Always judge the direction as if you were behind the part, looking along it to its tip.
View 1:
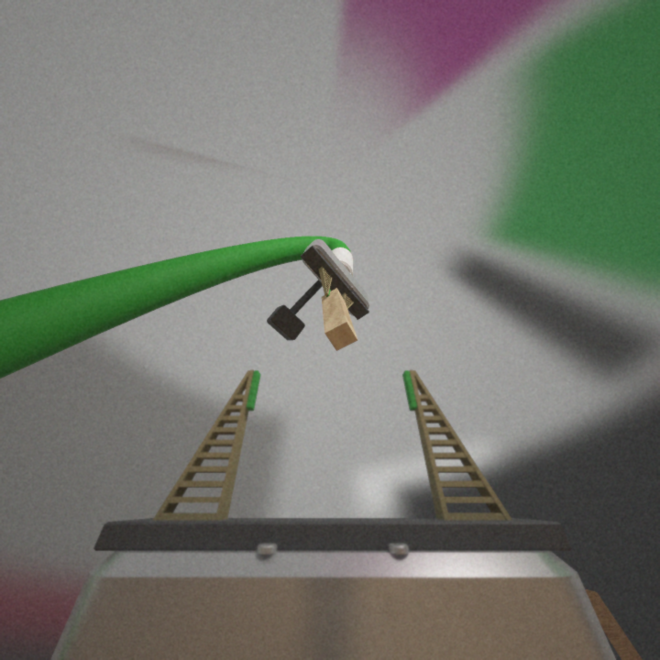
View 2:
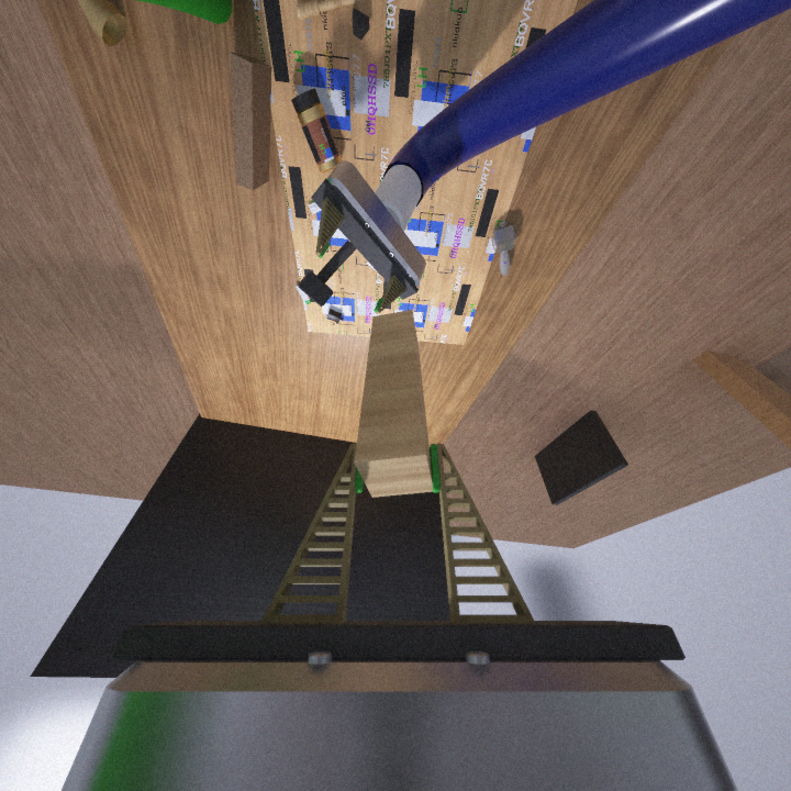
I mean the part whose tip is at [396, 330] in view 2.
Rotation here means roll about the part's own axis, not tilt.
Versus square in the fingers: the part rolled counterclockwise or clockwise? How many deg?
Counterclockwise, 11°

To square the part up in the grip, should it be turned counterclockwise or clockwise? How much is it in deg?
Clockwise, 11°
